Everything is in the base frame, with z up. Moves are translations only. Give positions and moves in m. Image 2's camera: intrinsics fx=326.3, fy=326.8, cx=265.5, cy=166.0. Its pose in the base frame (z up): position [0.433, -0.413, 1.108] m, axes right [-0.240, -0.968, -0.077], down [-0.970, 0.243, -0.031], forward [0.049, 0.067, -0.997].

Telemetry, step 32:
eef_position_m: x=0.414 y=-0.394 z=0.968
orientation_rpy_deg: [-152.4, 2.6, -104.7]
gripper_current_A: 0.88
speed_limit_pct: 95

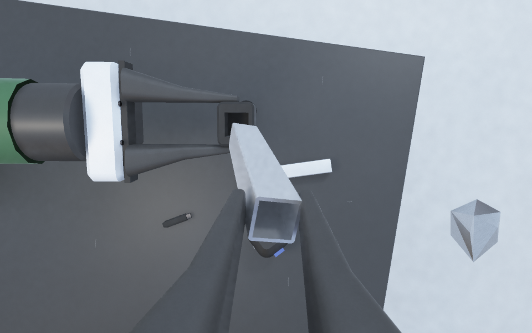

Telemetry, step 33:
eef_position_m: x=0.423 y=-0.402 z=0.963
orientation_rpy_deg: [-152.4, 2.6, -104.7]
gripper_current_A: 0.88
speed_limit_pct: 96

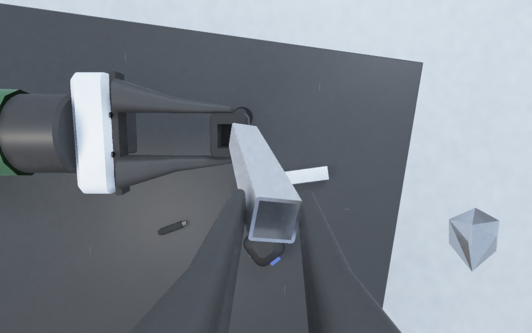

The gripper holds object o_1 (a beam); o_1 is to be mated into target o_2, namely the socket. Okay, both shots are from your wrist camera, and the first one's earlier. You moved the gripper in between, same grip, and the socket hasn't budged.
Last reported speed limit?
96%

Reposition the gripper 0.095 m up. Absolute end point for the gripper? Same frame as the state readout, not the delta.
x=0.423 y=-0.402 z=1.058

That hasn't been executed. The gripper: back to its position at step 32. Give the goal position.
x=0.414 y=-0.394 z=0.968

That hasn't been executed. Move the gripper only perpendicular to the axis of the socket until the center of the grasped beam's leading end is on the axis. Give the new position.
x=0.426 y=-0.389 z=0.963
